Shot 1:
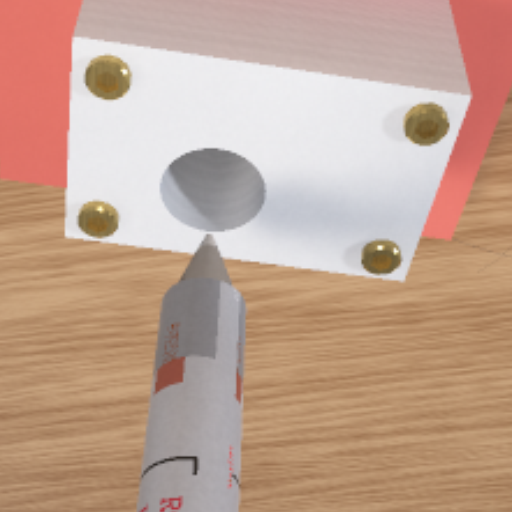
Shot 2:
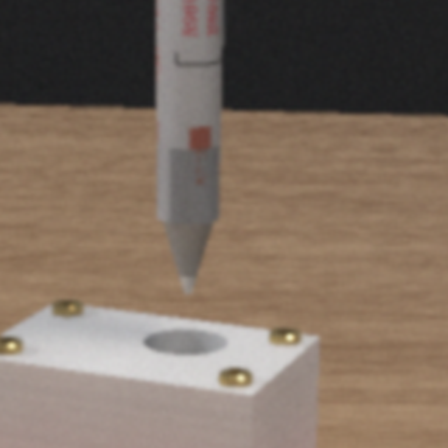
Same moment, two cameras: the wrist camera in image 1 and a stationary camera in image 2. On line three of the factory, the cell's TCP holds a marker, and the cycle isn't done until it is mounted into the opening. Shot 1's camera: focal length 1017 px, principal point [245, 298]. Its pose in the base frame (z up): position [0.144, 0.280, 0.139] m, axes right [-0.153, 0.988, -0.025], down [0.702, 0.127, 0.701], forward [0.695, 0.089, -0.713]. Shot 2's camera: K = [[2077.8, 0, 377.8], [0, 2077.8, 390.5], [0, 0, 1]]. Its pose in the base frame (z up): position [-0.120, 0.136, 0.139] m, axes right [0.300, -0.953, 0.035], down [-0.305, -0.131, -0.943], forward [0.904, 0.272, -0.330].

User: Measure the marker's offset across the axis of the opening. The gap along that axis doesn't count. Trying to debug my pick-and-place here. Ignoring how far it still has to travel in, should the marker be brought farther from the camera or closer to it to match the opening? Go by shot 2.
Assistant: Closer
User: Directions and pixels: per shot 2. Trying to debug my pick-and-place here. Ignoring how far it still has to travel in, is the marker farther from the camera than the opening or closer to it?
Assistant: Farther
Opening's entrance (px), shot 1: [212, 191]
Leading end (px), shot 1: [209, 236]
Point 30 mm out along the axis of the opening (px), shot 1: [202, 324]
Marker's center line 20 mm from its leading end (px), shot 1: [202, 329]
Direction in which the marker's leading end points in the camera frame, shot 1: [0.03, -0.70, 0.71]
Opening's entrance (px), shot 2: [185, 342]
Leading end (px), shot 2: [187, 293]
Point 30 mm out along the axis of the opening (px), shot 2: [186, 196]
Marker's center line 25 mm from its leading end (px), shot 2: [188, 170]
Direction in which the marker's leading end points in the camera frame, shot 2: [-0.04, 0.94, 0.33]
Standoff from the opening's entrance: 9.8 mm
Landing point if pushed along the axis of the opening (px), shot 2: [187, 340]
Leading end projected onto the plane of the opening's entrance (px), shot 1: [212, 196]
